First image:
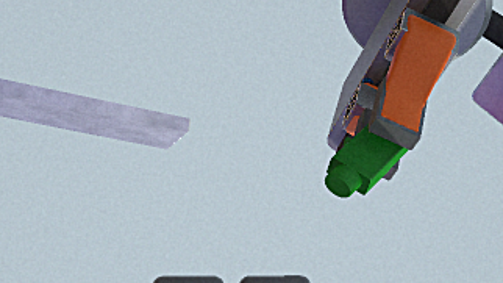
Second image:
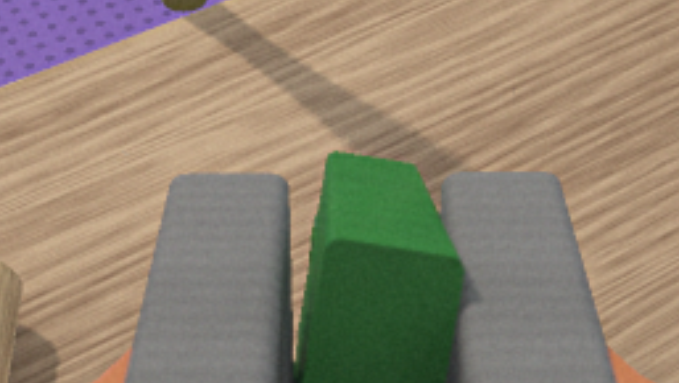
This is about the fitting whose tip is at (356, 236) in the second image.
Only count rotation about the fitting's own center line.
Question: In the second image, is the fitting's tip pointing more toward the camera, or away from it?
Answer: Away
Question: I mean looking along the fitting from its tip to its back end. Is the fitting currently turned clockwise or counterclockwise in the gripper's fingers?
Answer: Counterclockwise
